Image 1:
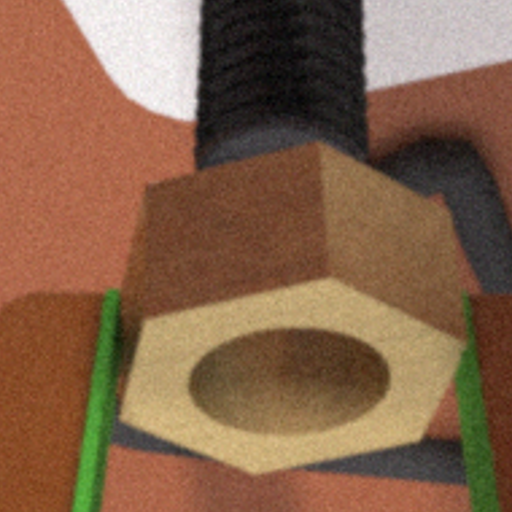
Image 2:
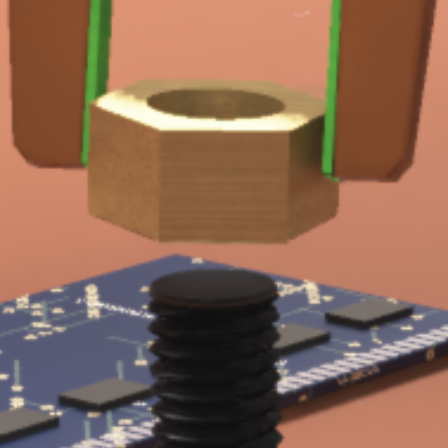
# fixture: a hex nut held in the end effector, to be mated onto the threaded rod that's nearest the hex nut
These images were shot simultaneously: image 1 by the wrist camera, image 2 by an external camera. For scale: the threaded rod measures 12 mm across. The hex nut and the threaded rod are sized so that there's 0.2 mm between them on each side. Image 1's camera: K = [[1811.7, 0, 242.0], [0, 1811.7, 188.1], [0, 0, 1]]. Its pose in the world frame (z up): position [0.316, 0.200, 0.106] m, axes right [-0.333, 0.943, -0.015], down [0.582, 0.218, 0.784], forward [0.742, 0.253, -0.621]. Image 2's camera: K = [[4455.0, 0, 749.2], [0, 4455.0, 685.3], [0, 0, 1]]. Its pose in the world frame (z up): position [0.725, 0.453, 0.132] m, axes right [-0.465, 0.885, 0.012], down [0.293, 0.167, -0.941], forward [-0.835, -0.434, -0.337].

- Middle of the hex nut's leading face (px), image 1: (281, 247)
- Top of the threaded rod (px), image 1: (281, 182)
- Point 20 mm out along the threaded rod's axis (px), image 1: (280, 446)
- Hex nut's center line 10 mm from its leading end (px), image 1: (289, 380)
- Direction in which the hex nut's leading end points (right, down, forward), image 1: [-0.03, -0.79, 0.62]
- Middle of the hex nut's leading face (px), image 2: (213, 216)
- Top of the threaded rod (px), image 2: (212, 283)
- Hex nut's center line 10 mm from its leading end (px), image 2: (215, 106)
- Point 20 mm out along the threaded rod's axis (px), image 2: (206, 62)
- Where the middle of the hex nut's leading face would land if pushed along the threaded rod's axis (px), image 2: (215, 281)
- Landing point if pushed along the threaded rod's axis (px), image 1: (281, 175)
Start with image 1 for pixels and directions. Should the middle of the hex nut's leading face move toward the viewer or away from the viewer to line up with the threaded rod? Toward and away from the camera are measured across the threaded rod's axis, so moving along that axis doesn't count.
Away
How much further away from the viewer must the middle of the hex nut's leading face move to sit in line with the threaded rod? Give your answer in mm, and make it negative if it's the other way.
+0.8
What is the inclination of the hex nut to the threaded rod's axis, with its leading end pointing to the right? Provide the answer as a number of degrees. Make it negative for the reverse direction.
-2.7
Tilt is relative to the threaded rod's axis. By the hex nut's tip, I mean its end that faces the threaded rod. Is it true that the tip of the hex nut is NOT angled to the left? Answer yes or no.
no
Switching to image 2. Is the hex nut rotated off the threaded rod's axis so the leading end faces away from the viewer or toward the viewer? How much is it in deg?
Away, 0.8 degrees
